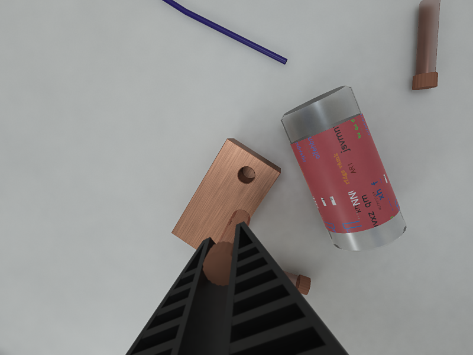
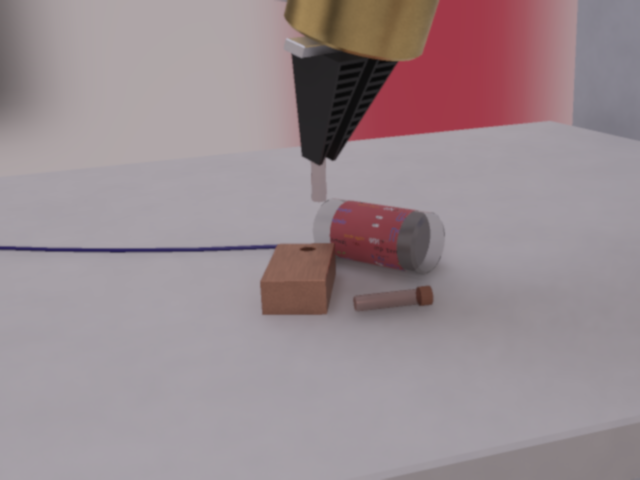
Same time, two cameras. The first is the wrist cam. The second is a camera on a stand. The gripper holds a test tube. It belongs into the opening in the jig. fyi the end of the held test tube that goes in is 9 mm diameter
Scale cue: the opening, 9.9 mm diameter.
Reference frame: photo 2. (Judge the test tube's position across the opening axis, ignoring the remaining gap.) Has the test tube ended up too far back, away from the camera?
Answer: No
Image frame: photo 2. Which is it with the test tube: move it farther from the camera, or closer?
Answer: Move it farther from the camera, 13 mm.
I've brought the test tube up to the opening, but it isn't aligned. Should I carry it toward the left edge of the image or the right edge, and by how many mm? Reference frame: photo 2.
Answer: The left edge, 8 mm
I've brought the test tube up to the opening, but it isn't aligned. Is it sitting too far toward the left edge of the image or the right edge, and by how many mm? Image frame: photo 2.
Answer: The right edge, 8 mm
